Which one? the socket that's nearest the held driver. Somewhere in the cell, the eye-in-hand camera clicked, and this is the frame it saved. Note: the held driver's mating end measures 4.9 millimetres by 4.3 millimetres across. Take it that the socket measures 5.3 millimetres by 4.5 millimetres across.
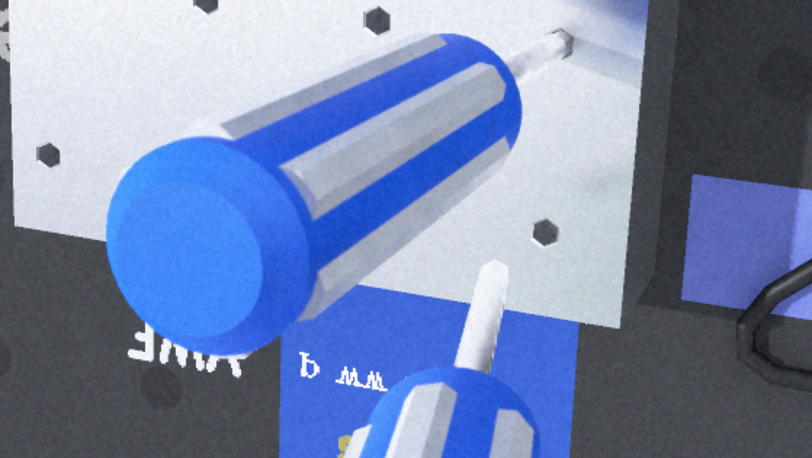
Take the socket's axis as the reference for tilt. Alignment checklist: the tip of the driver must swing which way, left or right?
right

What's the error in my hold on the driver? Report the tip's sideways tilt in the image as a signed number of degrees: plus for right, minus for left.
-14°

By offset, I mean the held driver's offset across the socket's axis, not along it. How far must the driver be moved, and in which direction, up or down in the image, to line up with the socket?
2.5 mm down

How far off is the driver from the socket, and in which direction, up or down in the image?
2.5 mm up

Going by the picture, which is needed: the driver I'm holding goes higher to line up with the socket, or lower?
lower
